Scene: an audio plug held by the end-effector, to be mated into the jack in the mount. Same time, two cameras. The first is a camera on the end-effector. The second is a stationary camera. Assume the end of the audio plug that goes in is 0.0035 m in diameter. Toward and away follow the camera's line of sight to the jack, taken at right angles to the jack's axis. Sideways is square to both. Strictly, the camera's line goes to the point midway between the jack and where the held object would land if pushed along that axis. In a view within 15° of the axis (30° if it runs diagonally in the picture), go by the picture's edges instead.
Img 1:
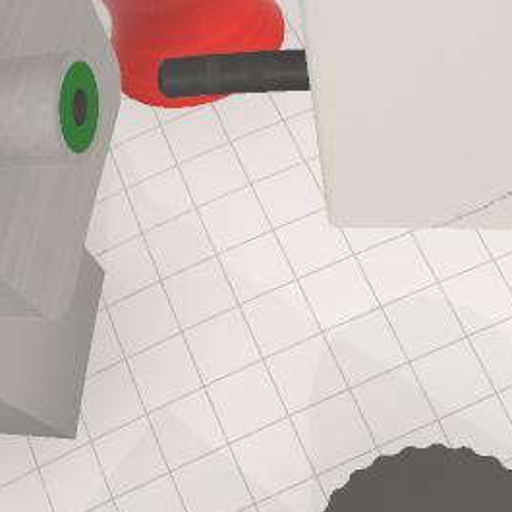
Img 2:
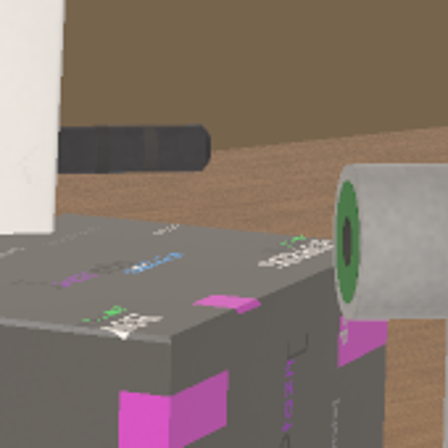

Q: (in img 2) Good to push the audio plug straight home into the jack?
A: No. Swing the audio plug's tail end 5 degrees away from the camera, pivoting on its tip. Move the audio plug 7.0 mm down in the image and 1.3 mm towards the camera. Then guide it straight in.

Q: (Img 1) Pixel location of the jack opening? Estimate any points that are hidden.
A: (79,107)

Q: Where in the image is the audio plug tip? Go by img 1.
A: (161,79)

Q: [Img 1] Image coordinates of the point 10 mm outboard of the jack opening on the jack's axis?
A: (179,102)

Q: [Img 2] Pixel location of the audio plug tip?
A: (207,147)

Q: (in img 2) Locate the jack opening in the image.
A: (347,241)

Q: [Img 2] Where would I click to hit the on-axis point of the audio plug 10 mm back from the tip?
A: (76,150)

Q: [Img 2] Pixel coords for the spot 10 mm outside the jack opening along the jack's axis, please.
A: (215,242)

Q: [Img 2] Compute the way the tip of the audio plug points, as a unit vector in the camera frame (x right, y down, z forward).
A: [0.95, 0.04, 0.30]

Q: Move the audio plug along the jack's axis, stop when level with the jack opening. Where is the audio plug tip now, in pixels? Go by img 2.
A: (344,147)

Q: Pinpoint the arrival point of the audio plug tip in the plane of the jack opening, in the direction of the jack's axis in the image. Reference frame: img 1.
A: (48,86)
